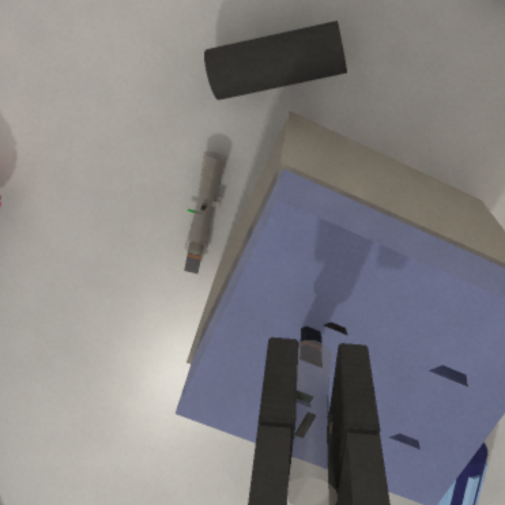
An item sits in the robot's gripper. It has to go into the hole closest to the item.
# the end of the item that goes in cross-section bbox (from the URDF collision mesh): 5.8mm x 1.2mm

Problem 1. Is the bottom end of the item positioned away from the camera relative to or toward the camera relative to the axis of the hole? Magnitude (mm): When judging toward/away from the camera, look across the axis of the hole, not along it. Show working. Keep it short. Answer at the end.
Leading end at (312, 330), hole at (336, 327)
Gap along the axis ≈ 0.2 mm
Pushed straight in, it lands at (312, 329)
Its miss has a component of 1.5 px away from the camera
Scale that way ≈ 3.4 px/mm
Offset = 1.5 / 3.4 = 0.4 mm
So: away, 0.4 mm
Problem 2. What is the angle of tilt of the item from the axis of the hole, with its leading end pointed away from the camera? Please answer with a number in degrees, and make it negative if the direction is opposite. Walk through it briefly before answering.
If it were straight, the item would be seen about 33° from end-on
It's seen about 33° from end-on
Its back end leans 33 - 33 = 0°
So: 0
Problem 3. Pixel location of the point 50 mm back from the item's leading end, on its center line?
(311, 491)
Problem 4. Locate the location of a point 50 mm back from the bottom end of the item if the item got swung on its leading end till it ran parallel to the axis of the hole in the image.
(311, 492)
